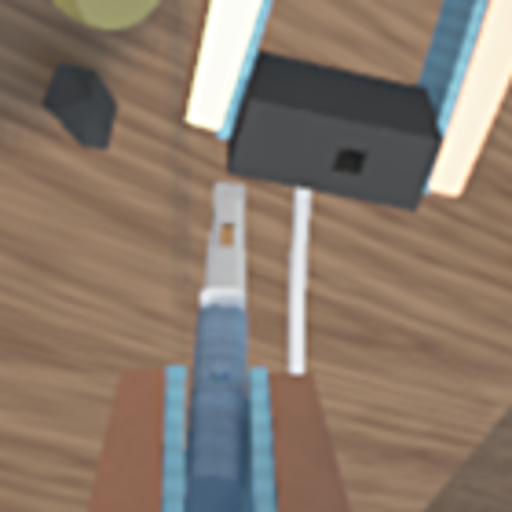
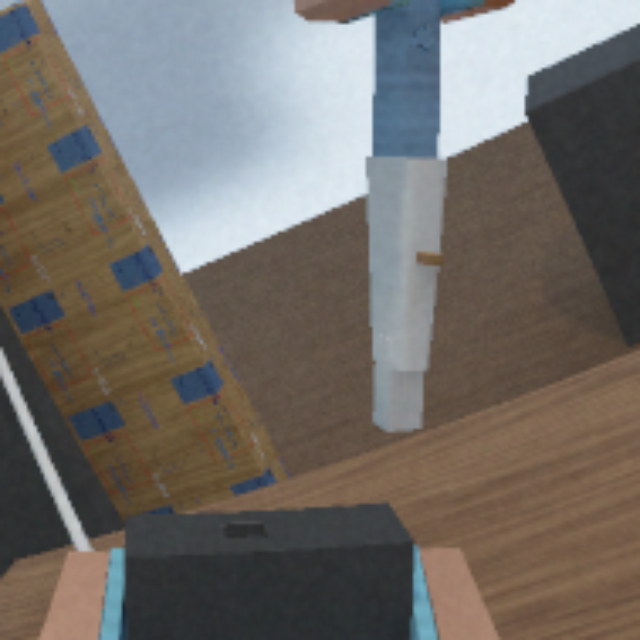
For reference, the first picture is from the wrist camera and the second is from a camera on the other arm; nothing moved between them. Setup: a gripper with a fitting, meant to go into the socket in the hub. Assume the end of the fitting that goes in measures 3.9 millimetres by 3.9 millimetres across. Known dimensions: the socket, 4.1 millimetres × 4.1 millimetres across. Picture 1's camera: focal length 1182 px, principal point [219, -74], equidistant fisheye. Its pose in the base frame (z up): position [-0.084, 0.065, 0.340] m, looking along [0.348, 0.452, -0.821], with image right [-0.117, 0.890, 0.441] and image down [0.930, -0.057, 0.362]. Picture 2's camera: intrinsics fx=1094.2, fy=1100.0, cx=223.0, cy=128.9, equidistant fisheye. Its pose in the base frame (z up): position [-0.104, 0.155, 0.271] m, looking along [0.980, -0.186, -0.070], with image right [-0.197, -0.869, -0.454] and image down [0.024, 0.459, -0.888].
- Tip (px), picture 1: [229, 195]
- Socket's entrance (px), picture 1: [349, 162]
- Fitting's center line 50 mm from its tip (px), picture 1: [213, 468]
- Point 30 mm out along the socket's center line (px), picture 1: [373, 294]
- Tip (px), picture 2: [397, 426]
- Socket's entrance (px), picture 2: [245, 529]
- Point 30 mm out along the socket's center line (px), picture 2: [238, 236]
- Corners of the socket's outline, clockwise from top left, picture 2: [223, 524], [263, 522], [267, 535], [226, 537]
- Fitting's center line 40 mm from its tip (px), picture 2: [406, 41]
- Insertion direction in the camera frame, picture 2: [0.02, 1.00, -0.02]
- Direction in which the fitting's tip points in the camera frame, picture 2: [-0.02, 1.00, -0.02]
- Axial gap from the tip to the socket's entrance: 9.2 mm
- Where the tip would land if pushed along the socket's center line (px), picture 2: [396, 508]
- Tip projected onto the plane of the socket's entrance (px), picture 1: [228, 159]
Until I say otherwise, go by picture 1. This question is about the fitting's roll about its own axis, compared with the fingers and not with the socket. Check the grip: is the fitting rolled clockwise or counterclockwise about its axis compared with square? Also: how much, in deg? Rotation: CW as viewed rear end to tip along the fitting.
Can't tell exactly from this view: probably between 8 degrees clockwise and 29 degrees counterclockwise. A closer look or another angle would help.
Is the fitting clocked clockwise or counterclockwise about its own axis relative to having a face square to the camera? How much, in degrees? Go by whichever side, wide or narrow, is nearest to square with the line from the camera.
Hard to tell from this view: somewhere between 19 degrees clockwise and 18 degrees counterclockwise. I'd look again from closer, or from another side.
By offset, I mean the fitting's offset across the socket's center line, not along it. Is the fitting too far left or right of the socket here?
left
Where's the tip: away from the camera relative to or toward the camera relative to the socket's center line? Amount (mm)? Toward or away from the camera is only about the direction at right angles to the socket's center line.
Toward, 2.6 mm
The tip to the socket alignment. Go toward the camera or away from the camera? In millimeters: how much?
Away, 2.6 mm
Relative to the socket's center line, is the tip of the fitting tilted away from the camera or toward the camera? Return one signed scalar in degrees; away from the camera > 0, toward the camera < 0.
1
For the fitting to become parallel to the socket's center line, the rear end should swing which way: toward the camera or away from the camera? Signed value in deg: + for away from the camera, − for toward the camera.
1
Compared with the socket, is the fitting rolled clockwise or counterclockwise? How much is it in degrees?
Hard to tell from this view: probably between 6 degrees counterclockwise and 43 degrees counterclockwise. I'd look again from closer, or from another side.
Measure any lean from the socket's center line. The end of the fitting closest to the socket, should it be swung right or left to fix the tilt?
It should be swung left.
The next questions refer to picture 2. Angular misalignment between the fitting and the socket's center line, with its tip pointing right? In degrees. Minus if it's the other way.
-2
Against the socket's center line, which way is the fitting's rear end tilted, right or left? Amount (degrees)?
Right, 2 degrees
